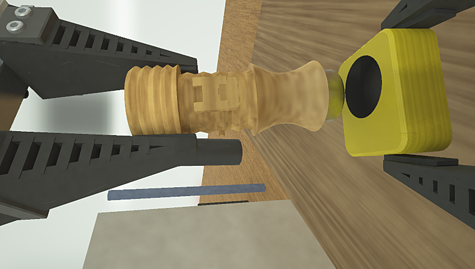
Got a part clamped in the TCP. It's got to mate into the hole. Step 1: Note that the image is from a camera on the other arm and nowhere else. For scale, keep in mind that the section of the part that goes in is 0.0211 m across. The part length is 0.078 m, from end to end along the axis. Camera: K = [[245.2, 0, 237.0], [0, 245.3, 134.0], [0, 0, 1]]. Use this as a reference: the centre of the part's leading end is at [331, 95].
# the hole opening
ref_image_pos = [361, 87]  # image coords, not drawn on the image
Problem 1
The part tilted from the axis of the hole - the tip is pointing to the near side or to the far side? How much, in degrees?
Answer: 2° to the far side
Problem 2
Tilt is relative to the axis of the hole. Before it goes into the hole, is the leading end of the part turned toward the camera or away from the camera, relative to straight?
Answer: away
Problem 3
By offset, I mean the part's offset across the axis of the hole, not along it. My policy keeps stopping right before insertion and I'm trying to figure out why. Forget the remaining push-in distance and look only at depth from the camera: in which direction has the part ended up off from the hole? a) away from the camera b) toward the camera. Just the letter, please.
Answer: a
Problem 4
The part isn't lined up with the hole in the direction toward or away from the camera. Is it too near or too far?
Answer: Too far
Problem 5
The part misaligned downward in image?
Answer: Yes
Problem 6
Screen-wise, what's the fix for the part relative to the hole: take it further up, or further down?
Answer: Take it further up on the screen.
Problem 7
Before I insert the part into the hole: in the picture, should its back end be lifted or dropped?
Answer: Lifted
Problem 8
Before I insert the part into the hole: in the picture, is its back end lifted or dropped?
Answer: Dropped
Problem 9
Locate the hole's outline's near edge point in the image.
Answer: [381, 86]
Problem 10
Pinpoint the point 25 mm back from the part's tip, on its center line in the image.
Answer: [272, 99]
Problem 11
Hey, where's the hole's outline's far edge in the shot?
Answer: [345, 88]
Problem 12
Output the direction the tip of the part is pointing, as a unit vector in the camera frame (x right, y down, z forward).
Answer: [0.99, -0.07, 0.11]
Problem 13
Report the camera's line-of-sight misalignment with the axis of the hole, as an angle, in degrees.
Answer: 58
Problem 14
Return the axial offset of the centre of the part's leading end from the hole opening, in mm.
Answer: 9
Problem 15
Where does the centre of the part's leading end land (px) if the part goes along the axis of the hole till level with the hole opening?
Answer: [351, 95]
